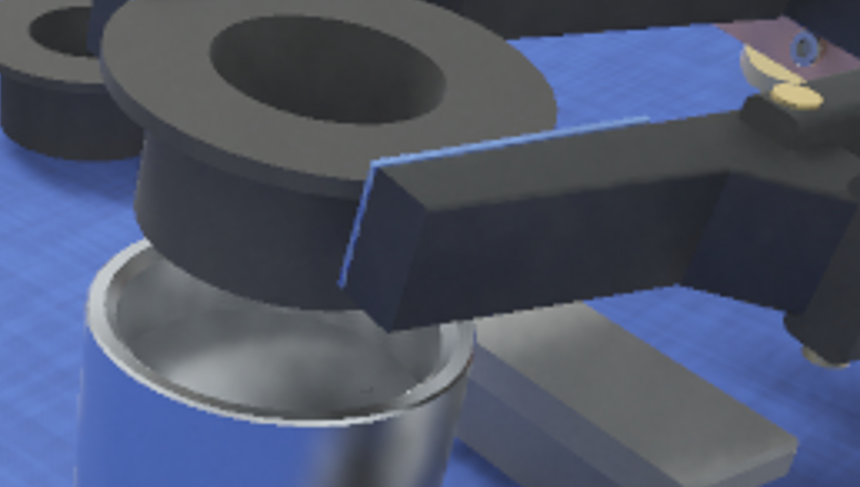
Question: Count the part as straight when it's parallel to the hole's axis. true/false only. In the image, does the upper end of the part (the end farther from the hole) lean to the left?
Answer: false
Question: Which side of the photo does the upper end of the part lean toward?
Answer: The right.
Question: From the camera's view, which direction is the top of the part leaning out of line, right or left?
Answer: Right
